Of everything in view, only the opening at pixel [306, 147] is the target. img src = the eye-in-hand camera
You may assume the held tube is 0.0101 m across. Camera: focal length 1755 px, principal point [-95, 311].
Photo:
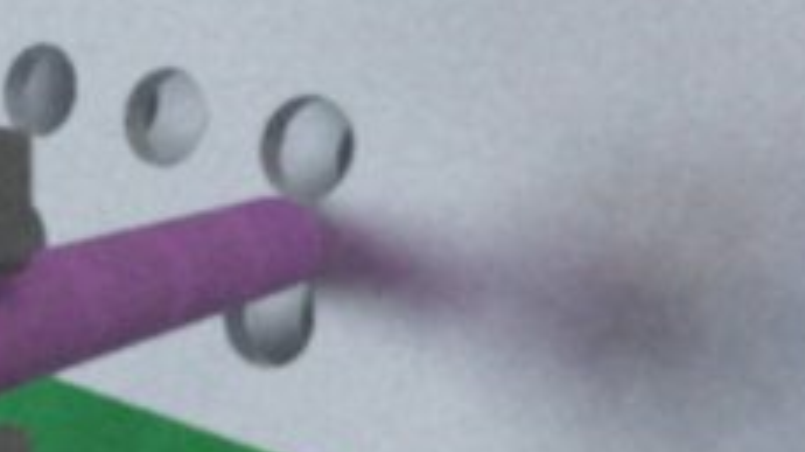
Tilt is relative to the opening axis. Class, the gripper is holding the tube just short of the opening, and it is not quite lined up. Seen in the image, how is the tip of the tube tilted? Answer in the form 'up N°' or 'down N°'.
up 7°

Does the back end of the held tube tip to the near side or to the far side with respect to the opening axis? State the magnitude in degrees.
10° to the near side

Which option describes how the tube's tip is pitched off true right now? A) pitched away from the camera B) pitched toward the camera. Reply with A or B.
A

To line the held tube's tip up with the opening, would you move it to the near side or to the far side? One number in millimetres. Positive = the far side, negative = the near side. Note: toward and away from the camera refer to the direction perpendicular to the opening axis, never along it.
-1.8

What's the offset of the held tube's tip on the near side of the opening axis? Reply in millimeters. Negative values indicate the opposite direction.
-1.8

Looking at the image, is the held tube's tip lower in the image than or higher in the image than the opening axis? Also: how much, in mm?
10.2 mm lower

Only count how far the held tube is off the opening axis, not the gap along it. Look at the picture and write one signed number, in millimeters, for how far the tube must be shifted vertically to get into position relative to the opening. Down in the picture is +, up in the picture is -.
-10.2 mm

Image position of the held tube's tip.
[273, 243]

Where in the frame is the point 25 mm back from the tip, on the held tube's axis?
[171, 274]

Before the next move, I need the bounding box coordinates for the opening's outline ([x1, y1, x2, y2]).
[259, 94, 354, 201]

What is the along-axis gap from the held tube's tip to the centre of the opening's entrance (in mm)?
1.2

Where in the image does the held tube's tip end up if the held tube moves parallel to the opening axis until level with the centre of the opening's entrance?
[279, 244]

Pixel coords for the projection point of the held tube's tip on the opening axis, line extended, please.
[300, 147]
